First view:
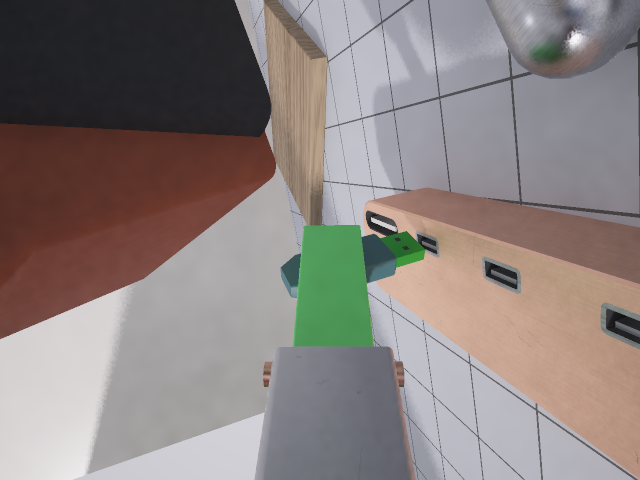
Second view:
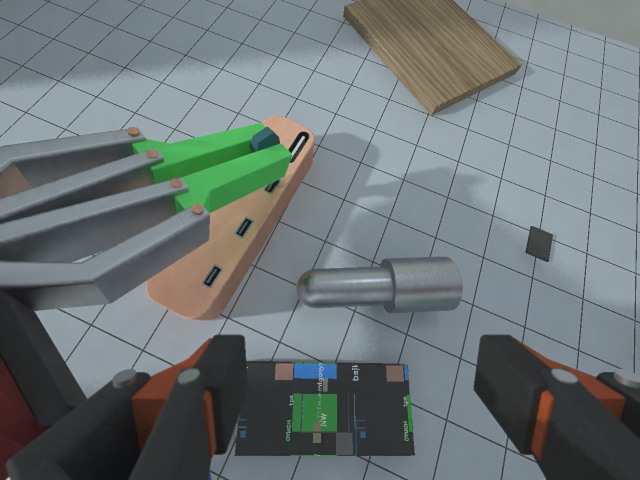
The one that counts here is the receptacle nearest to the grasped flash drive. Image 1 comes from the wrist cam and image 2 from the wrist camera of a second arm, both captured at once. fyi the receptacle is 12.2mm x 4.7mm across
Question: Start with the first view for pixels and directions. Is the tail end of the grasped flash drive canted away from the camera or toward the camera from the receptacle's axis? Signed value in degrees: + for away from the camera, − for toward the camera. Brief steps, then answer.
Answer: If it were straight, the grasped flash drive would be seen about 63° from end-on
It's seen about 61° from end-on
Its tail end leans 63 - 61 = 2° toward the camera, so its leading end points away from the camera
Answer: -2
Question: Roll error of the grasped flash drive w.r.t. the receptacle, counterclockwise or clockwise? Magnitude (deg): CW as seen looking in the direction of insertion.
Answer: 22 degrees clockwise
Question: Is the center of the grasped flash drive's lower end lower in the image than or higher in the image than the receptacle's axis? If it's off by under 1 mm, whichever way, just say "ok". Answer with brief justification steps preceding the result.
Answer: Leading end at (415, 244), receptacle at (426, 243)
Gap along the axis ≈ 3.3 mm
Pushed straight in, it lands at (423, 242)
Its miss has a component of 2.0 px up in the image
Scale that way ≈ 2.89 px/mm
Offset = 2.0 / 2.89 = 0.7 mm
Answer: ok
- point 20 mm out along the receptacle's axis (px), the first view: (374, 258)
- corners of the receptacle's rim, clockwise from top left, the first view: (417, 233), (436, 241), (437, 254), (418, 246)
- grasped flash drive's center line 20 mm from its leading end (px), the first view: (363, 259)
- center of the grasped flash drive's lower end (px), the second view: (273, 179)
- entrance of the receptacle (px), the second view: (272, 184)
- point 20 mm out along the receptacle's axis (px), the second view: (269, 168)
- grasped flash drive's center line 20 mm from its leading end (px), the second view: (269, 163)
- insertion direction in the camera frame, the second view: [-0.06, 0.33, 0.94]
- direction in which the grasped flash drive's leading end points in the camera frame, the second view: [-0.05, 0.30, 0.95]
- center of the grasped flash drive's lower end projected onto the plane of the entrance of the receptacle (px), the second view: (273, 182)
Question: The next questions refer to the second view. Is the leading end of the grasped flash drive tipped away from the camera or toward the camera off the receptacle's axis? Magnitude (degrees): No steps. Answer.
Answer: 2 degrees away
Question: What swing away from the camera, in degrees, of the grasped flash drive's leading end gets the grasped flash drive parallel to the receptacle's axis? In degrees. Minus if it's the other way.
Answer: -2
